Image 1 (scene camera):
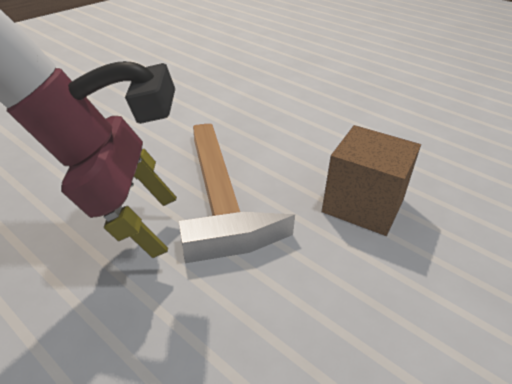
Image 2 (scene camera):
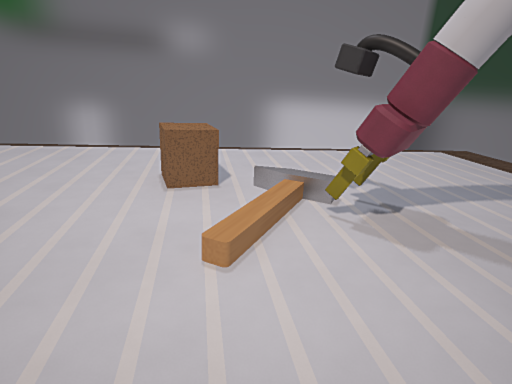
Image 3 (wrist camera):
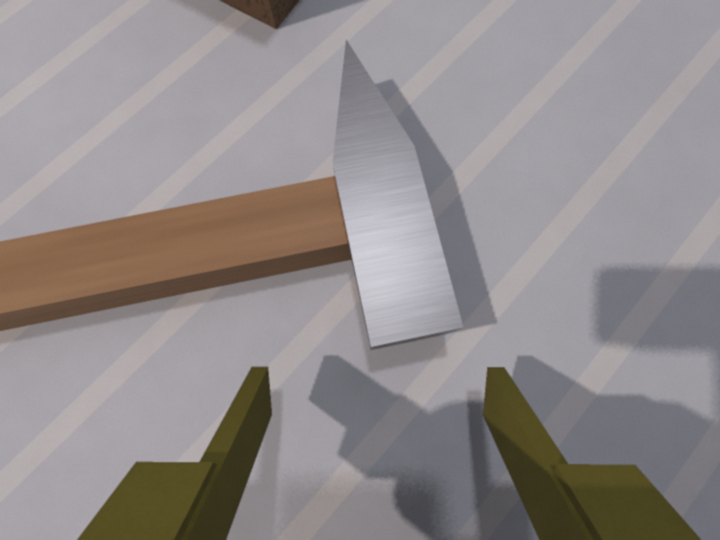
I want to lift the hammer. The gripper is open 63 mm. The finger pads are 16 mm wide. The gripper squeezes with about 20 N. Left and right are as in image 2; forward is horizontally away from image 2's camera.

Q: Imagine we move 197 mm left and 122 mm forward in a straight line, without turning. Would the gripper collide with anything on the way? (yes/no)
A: yes
